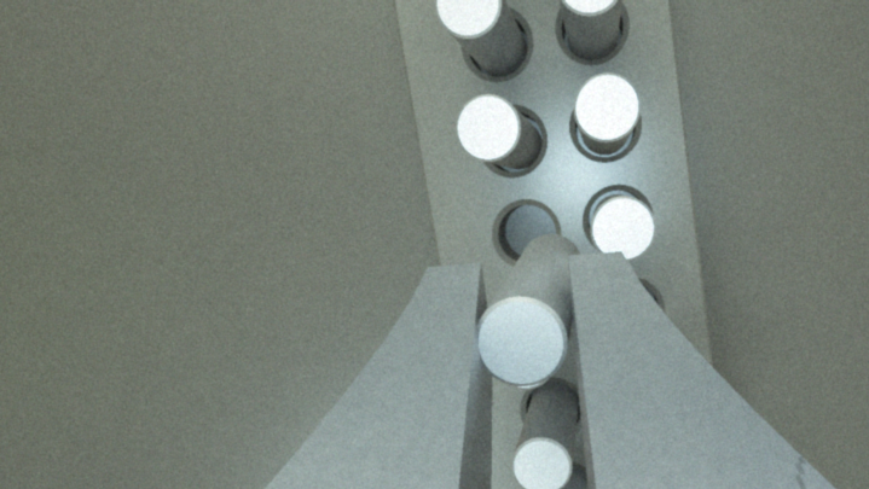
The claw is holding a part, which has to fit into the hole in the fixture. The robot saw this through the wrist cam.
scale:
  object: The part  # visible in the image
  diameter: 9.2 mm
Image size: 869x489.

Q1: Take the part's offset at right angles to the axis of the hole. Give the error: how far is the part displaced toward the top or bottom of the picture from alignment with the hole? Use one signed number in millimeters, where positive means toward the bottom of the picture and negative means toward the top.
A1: +2.9 mm
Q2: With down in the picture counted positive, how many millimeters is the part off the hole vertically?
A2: 2.9 mm
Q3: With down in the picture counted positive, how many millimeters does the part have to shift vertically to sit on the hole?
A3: -2.9 mm
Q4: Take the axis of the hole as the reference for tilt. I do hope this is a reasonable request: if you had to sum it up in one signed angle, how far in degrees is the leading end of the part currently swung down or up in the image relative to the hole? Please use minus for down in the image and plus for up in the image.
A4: +5°
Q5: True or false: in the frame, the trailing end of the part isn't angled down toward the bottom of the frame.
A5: False
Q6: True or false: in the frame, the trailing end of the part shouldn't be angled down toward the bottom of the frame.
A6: True
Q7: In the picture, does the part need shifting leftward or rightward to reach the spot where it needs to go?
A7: It needs shifting leftward.
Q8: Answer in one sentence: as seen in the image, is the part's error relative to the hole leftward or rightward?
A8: Its error is rightward.
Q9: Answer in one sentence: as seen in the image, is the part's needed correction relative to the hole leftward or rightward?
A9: Its needed correction is leftward.
